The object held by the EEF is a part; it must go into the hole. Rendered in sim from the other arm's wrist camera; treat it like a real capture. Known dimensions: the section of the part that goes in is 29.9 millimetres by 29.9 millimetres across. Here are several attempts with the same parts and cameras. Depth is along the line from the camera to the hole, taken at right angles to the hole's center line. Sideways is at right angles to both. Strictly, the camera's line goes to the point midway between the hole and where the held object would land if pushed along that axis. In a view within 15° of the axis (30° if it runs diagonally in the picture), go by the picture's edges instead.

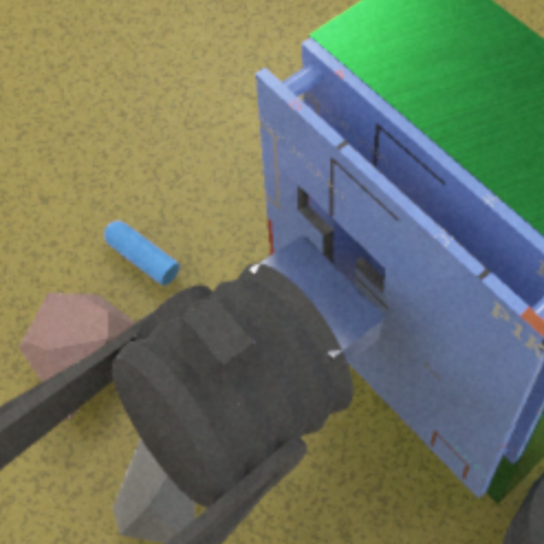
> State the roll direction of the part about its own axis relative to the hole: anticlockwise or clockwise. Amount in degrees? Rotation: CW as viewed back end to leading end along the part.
0°
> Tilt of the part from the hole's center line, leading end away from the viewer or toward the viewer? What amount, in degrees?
Away, 8°
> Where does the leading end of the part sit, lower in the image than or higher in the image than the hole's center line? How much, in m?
Lower, 0.0095 m

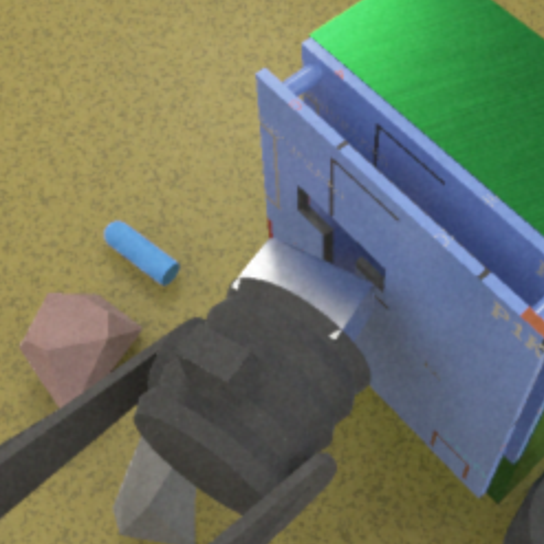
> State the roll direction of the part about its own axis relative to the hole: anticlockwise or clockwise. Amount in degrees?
Anticlockwise, 10°
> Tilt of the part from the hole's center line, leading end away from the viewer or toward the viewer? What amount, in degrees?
Away, 7°
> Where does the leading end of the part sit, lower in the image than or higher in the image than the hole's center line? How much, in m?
Lower, 0.0053 m

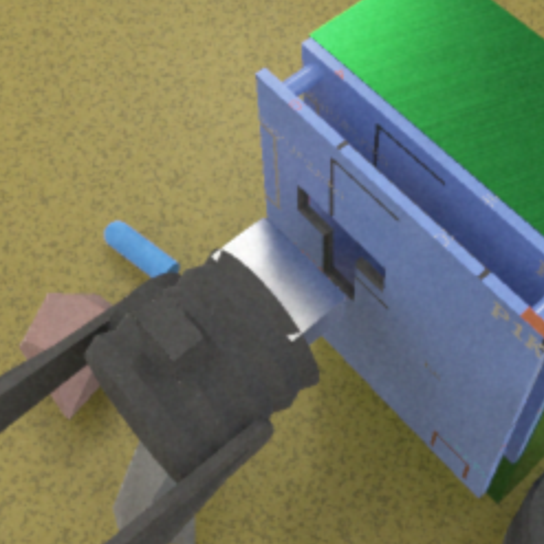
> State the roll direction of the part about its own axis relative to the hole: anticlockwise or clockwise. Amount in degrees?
0°
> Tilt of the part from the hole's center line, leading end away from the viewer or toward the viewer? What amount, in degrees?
0°
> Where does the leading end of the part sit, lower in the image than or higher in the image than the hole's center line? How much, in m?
0.0000 m
